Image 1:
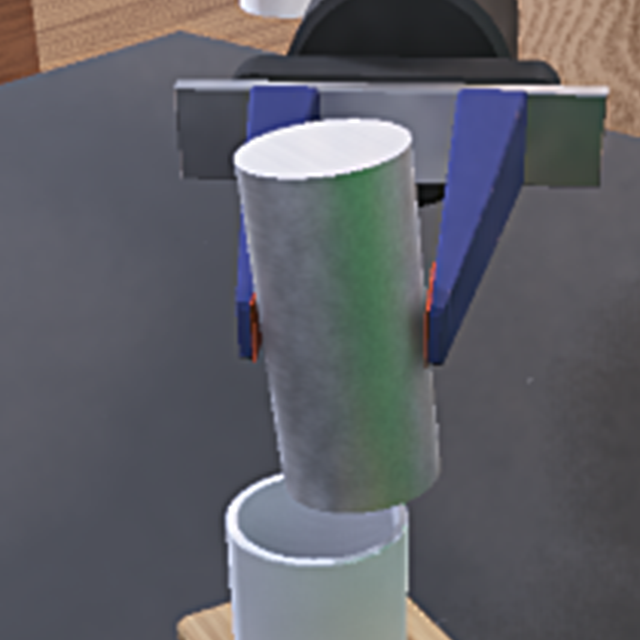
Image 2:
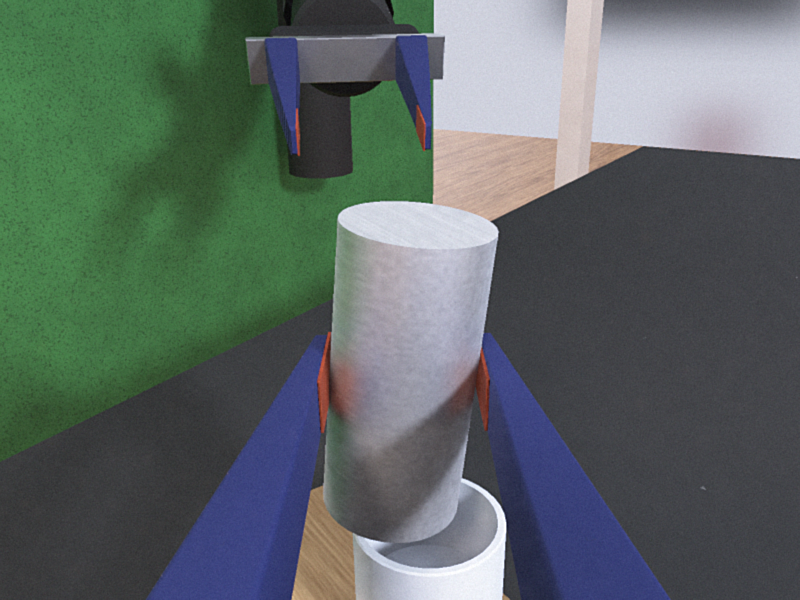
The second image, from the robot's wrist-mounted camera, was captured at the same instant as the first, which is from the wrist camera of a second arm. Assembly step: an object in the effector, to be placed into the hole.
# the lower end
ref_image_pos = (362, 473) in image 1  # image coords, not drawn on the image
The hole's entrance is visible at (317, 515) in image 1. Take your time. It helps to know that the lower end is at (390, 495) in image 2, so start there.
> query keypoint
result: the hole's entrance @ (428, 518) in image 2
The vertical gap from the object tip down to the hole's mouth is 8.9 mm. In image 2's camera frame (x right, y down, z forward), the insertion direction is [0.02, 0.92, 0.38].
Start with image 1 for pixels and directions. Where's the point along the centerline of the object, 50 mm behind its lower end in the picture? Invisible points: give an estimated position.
(333, 238)
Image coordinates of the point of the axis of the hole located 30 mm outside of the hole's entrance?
(313, 384)
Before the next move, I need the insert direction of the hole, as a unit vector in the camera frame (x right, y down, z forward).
[0.02, 0.82, 0.58]
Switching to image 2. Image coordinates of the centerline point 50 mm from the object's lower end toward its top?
(410, 302)
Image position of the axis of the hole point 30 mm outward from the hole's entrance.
(429, 412)
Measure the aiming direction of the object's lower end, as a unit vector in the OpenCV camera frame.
[-0.09, 0.91, 0.39]
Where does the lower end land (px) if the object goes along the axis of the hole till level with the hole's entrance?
(391, 525)
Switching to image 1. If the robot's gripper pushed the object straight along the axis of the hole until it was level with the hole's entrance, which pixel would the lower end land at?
(362, 510)
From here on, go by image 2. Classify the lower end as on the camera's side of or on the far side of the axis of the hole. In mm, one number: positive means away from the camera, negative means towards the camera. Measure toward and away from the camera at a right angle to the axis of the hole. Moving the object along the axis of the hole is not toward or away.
-2.5
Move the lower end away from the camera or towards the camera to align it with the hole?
away
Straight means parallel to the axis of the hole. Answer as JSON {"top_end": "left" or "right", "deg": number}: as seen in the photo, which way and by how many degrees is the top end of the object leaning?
{"top_end": "right", "deg": 6}
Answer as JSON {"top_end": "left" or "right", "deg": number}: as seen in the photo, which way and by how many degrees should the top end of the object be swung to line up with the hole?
{"top_end": "left", "deg": 6}
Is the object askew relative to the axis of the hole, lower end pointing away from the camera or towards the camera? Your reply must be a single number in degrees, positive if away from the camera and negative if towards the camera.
1
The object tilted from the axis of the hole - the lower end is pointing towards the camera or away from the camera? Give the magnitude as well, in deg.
away, 1°
